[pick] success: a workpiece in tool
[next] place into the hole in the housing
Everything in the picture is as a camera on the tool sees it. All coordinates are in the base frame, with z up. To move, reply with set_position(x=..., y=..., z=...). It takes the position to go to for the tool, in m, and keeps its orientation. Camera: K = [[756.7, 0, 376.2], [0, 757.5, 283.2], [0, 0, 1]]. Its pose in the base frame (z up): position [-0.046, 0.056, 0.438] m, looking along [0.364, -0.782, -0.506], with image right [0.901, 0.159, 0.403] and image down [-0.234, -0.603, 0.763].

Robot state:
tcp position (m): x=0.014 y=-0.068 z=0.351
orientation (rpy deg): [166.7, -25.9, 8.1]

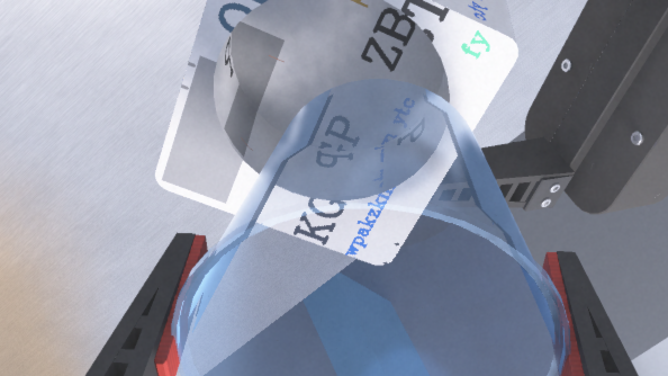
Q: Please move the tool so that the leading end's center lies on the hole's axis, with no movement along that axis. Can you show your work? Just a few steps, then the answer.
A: Now at x=0.014 y=-0.068 z=0.351
Move by x=-0.012 y=0.009 z=-0.008
x: 0.014 - 0.012 = 0.002
y: -0.068 + 0.009 = -0.059
z: 0.351 - 0.008 = 0.343
=> set_position(x=0.002, y=-0.059, z=0.343)

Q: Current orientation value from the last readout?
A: [166.7, -25.9, 8.1]
